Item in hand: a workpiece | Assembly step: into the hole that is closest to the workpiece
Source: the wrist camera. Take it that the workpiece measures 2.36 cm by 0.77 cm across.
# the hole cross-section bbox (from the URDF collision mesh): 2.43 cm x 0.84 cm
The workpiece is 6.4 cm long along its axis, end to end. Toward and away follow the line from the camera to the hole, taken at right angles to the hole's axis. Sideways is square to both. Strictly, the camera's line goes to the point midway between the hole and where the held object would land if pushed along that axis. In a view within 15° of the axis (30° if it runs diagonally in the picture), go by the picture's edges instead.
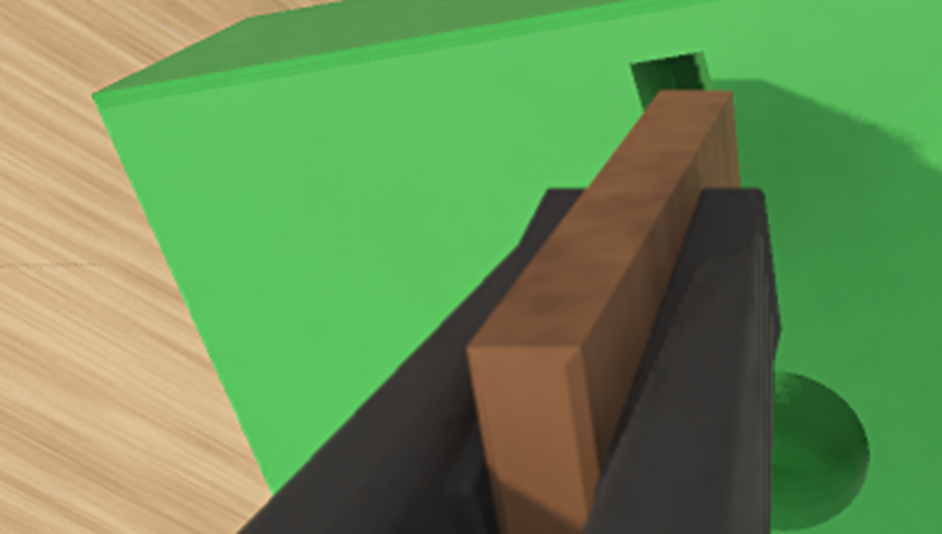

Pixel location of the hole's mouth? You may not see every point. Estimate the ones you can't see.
(695, 160)
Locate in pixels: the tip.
(708, 192)
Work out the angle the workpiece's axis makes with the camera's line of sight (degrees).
23°
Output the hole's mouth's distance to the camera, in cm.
17.3 cm
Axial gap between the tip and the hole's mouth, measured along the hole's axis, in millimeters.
6.6 mm
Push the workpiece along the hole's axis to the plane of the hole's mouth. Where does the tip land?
(719, 172)
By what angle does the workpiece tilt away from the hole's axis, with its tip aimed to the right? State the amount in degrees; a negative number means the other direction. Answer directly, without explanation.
-1
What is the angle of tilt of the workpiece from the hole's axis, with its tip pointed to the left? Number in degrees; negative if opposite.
1
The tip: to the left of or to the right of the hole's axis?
right
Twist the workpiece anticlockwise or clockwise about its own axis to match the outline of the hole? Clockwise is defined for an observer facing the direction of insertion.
anticlockwise
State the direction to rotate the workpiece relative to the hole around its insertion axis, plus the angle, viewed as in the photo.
counterclockwise, 10°
